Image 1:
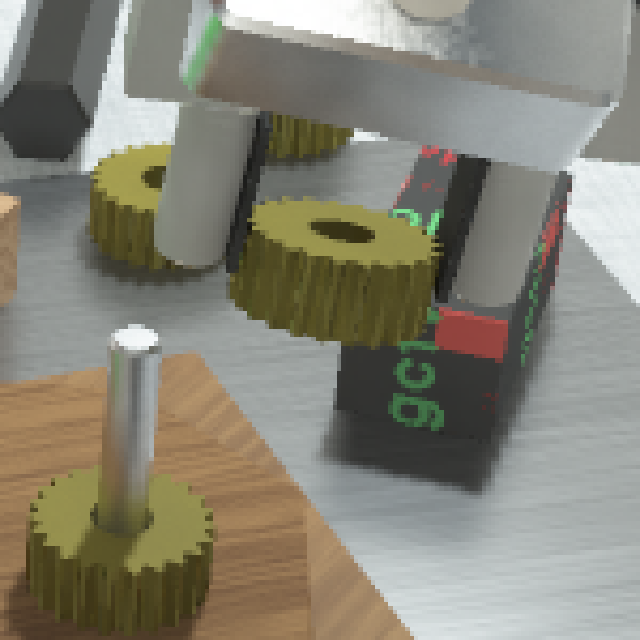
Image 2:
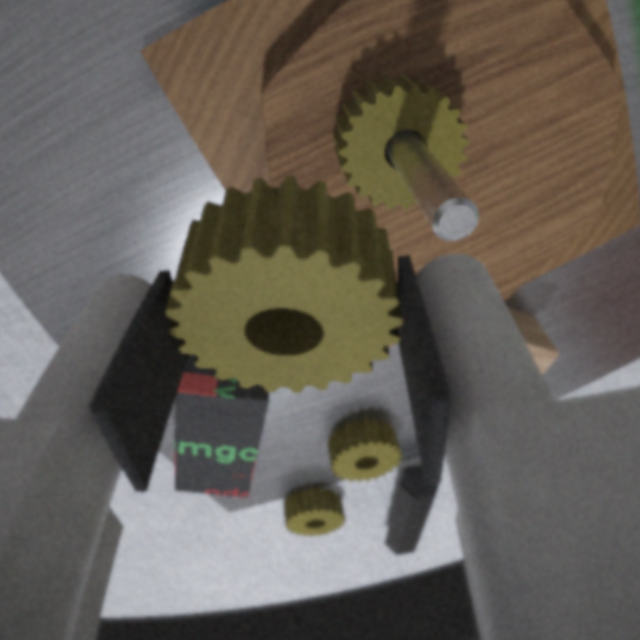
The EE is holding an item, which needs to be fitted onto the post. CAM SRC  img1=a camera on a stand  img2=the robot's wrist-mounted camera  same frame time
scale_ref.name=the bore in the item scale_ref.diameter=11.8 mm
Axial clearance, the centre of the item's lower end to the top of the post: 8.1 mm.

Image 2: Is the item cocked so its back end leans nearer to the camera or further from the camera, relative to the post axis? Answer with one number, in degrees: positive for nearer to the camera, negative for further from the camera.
-10

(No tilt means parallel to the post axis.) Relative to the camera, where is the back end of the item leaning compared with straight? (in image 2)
Away from the camera

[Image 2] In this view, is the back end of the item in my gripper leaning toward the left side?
Yes

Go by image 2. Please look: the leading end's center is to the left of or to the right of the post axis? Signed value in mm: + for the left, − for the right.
30.8

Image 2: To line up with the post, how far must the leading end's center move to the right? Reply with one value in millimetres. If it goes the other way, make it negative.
30.8

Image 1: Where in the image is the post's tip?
(136, 337)

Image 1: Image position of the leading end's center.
(325, 309)

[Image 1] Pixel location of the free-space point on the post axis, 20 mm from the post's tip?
(144, 241)

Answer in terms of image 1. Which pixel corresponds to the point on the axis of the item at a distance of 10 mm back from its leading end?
(336, 256)

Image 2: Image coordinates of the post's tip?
(457, 222)

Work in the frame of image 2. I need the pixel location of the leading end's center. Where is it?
(287, 262)

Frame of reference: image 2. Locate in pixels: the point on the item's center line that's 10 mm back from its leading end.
(284, 308)

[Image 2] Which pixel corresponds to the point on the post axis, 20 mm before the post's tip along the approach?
(498, 281)

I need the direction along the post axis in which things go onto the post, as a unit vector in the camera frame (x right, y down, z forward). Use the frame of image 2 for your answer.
[-0.18, -0.52, 0.83]

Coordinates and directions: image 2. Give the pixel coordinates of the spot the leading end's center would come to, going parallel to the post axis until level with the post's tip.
(285, 238)

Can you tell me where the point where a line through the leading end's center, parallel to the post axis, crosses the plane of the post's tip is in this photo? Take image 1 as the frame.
(320, 348)
